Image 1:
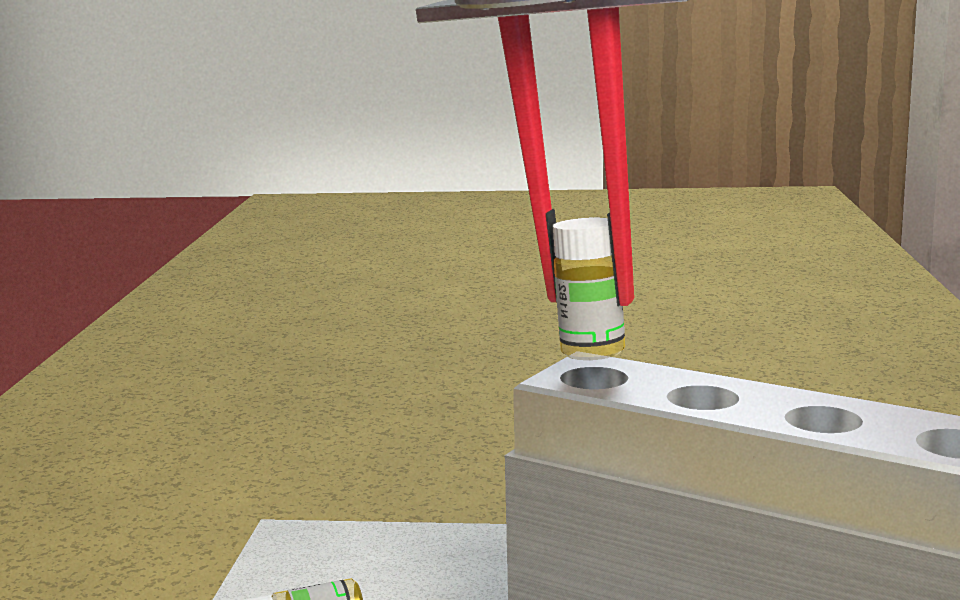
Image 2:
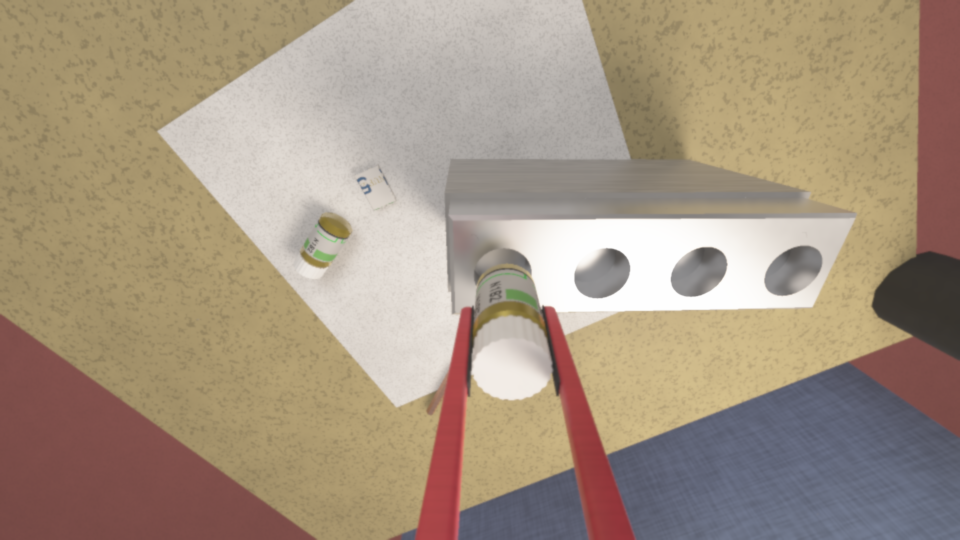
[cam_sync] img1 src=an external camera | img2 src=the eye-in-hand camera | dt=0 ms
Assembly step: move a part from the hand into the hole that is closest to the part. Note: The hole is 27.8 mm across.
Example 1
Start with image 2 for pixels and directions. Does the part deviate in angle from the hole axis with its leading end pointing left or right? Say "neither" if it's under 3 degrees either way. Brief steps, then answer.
Leading end at (505, 288)
50 mm back along its center line: (511, 363)
If it were straight, that would be at (523, 363)
The difference has a component of 11.2 px left
At about 3.14 px/mm, that's 11.2 / 3.14 = 3.6 mm
Its back end leans asin(3.6 / 50) = 4° that way, so its leading end points right
Final answer: Right
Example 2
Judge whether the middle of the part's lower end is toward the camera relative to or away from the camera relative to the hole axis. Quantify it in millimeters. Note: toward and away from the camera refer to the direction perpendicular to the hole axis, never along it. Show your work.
Image 2: leading end at (505, 288), hole at (502, 275)
Image 1: leading end at (593, 352), hole at (594, 377)
Let g be the gap along the axis, d the offset away from image 2's camera, and s the offset to the right in image 2
s ≈ -0.1 mm
In image 2 it looks 5.9 mm out along the axis: 0.46 g + 0.89 d = 5.9
In image 1 it looks 10.2 mm out along the axis: 0.94 g - 0.32 d - 0.08 s = 10.2
Solving: g = 11.1 mm, d = 0.9 mm
Final answer: Away, 0.9 mm
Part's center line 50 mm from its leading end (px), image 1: (584, 231)
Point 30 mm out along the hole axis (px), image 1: (593, 307)
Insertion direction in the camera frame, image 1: [0.03, 0.96, 0.27]
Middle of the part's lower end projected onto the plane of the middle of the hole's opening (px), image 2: (503, 277)
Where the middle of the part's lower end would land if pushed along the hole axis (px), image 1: (593, 378)
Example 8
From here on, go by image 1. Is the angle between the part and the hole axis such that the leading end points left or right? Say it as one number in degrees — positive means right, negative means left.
4
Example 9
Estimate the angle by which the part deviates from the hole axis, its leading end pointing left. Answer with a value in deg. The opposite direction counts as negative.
-4
